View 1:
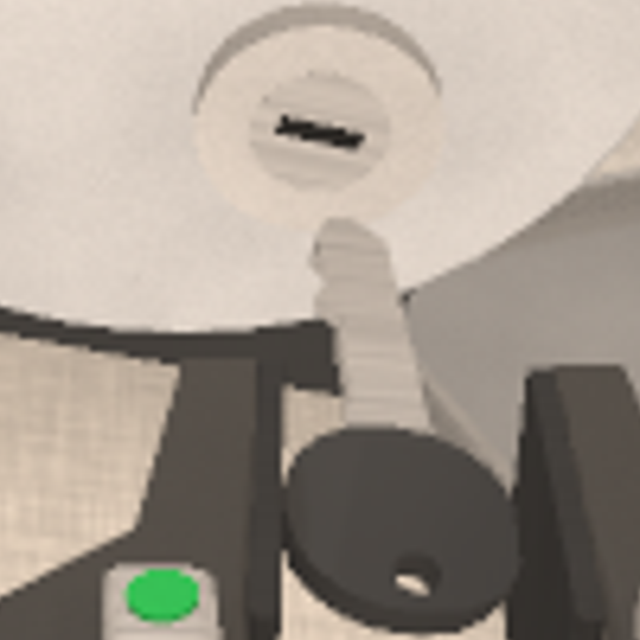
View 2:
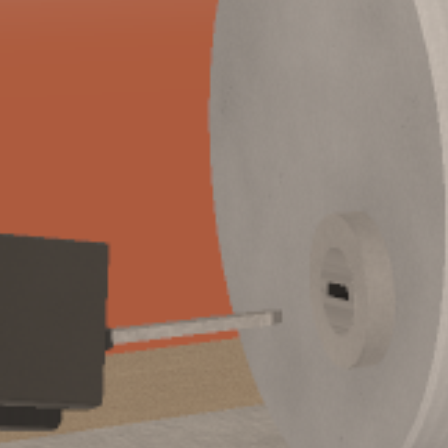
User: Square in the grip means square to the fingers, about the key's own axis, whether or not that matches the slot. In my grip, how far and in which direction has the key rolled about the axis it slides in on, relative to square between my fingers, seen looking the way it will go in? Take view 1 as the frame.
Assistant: 12° clockwise

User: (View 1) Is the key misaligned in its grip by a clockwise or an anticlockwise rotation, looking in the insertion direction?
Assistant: Clockwise

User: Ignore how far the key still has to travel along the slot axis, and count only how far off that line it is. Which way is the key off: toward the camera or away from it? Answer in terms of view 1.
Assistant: Away from the camera, 3 mm.

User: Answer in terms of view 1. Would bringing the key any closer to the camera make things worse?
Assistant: No

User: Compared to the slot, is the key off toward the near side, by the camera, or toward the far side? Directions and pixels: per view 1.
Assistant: Toward the far side, 3 mm.

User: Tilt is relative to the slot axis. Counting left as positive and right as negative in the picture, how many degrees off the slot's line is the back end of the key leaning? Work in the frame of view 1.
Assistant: -5°

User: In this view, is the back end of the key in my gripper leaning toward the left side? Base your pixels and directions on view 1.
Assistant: No

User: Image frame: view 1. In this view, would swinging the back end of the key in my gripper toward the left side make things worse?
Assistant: No

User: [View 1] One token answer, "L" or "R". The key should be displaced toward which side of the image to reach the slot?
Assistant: L
